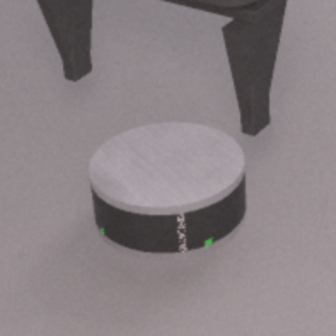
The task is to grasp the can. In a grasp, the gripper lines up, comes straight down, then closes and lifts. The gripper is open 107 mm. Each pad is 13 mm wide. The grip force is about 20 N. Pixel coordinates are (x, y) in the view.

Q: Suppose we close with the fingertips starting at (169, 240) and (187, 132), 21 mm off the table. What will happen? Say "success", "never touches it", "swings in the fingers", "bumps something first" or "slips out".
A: success
